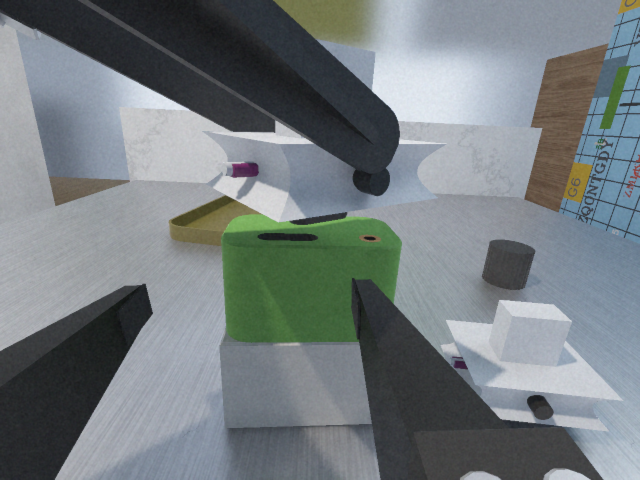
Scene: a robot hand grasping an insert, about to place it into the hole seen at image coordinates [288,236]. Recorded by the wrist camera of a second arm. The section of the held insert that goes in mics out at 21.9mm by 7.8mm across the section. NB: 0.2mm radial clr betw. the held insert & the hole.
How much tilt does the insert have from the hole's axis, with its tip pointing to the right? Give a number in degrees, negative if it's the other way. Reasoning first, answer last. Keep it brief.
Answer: Tip at [318, 218]
30 mm back along its center line: [323, 120]
If it were straight, that would be at [323, 120]
The difference has a component of 0.0 px to the left
At about 3.41 px/mm, that's 0.0 / 3.41 = 0.0 mm
Its top leans asin(0.0 / 30) = 0° that way
So: 0
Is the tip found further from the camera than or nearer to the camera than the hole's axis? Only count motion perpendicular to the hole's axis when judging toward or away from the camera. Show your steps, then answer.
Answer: Tip at [318, 218], hole at [288, 236]
Gap along the axis ≈ 10.7 mm
Pushed straight in, it lands at [317, 249]
Its miss has a component of 11.9 px nearer to the camera
Scale that way ≈ 0.99 px/mm
Offset = 11.9 / 0.99 = 12.0 mm
So: Nearer
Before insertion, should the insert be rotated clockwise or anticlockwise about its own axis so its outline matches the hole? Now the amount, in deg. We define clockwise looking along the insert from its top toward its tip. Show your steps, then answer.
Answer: Across its tip, its midline runs from [291, 223] to [342, 215]
Matched to the hole, that would run from [286, 218] to [349, 219]
So it's rolled about 32° anticlockwise
So: 32° clockwise
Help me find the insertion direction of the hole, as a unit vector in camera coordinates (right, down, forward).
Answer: [-0.05, 0.94, 0.34]
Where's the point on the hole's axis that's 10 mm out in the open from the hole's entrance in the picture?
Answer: [288, 210]
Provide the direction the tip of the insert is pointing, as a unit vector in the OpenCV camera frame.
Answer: [-0.05, 0.94, 0.34]
